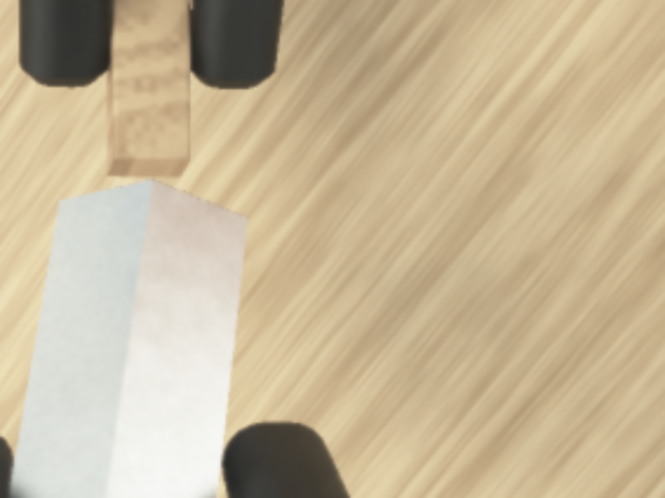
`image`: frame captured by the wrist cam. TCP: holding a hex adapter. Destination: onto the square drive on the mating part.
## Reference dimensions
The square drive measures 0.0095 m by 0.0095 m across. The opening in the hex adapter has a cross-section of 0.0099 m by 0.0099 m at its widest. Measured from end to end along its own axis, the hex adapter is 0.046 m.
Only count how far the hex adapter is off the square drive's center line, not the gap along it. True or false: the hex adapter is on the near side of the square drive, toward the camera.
True

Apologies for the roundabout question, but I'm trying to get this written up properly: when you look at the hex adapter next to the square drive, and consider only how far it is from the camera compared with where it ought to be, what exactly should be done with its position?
Move it farther from the camera

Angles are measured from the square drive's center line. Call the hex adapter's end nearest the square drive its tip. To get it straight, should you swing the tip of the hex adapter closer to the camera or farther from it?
closer

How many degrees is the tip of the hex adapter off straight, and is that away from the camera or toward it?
19°, away from the camera

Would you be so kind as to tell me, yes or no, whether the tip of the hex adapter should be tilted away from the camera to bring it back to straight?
No

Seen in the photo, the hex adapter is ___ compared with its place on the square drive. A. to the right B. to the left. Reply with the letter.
A

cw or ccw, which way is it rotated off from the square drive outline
ccw

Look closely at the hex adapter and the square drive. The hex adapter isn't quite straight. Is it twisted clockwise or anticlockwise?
anticlockwise

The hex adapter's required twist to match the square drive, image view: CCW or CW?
CW

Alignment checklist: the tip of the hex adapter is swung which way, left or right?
right
